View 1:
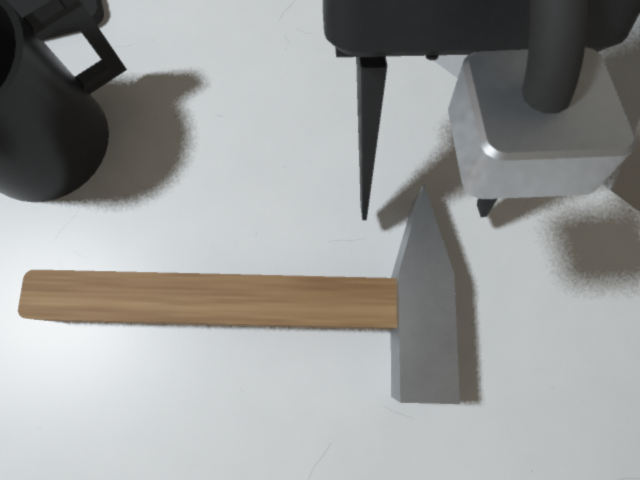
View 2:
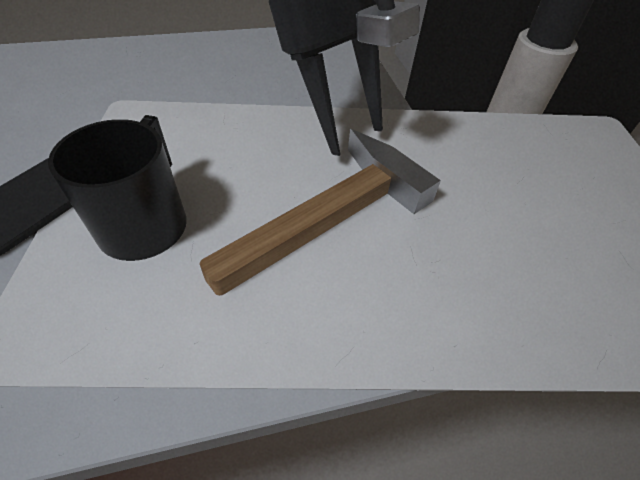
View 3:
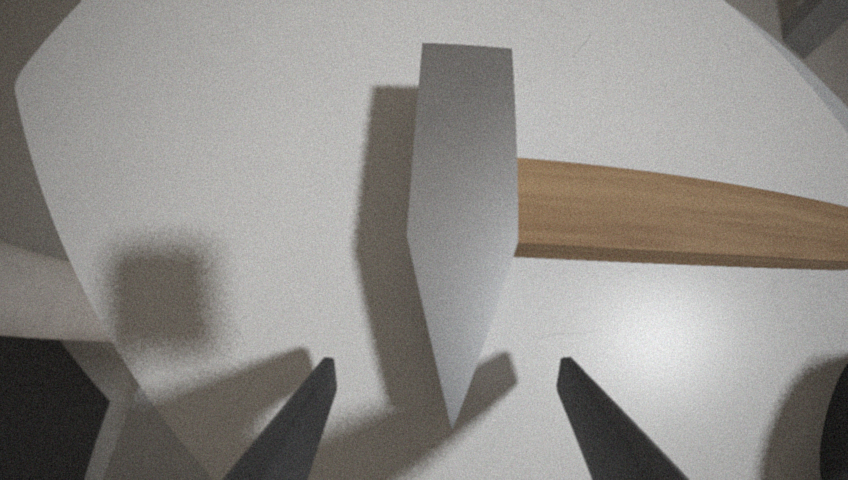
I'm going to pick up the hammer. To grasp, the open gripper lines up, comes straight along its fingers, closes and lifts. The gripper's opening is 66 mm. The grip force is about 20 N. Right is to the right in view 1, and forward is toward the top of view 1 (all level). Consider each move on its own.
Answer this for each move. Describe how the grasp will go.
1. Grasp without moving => It swings in the fingers, since they grip too far from its center of mass.
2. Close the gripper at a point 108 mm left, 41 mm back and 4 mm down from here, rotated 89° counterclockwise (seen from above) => It swings in the fingers, since they grip too far from its center of mass.
